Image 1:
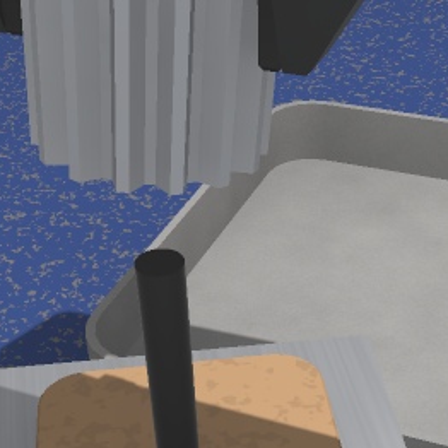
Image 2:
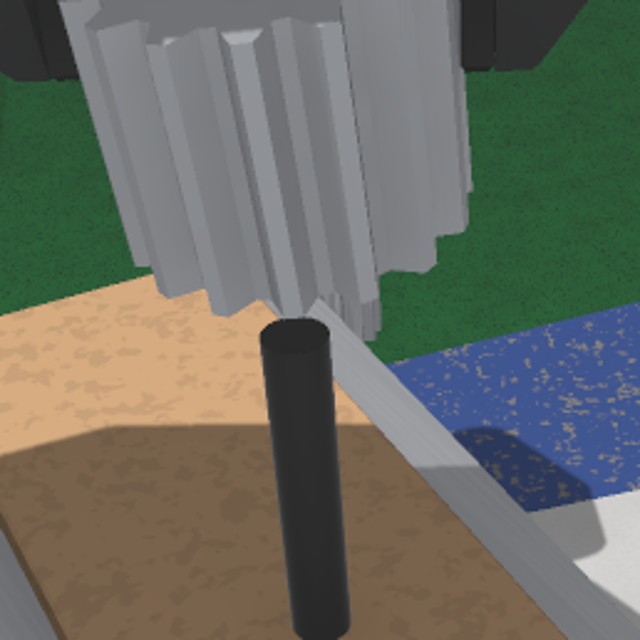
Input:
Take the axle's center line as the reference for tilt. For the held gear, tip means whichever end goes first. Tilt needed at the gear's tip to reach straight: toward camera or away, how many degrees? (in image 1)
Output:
Away, 3°

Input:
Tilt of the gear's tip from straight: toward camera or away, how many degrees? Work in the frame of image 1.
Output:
Toward, 3°

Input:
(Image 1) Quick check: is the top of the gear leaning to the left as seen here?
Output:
No.

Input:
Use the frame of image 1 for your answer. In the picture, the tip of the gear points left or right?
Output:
left

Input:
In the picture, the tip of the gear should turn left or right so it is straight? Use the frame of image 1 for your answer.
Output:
right

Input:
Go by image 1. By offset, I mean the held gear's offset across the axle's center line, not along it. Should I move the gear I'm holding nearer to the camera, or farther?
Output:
I should move it nearer.
